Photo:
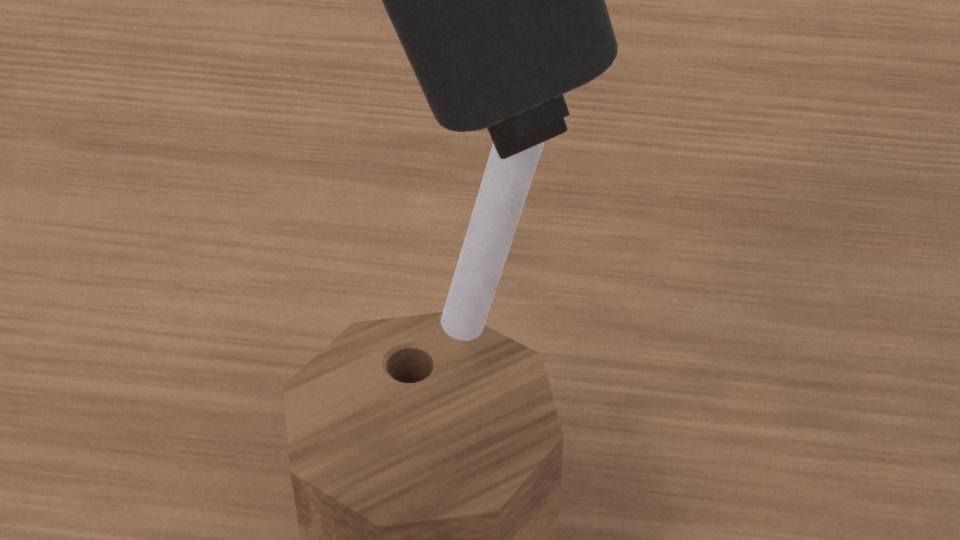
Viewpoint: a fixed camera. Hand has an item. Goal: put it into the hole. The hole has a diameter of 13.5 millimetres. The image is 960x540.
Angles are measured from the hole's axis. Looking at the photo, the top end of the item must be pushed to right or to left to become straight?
left
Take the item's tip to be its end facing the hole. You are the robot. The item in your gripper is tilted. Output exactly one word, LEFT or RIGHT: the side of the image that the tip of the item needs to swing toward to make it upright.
RIGHT
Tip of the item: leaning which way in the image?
Left
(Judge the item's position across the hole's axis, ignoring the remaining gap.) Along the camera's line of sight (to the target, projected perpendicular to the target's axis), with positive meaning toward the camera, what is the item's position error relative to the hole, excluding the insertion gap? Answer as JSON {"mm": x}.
{"mm": -3.8}
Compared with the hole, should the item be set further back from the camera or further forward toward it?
Further forward
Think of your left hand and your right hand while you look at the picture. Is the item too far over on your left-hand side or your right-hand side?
It's too far over on the right-hand side.
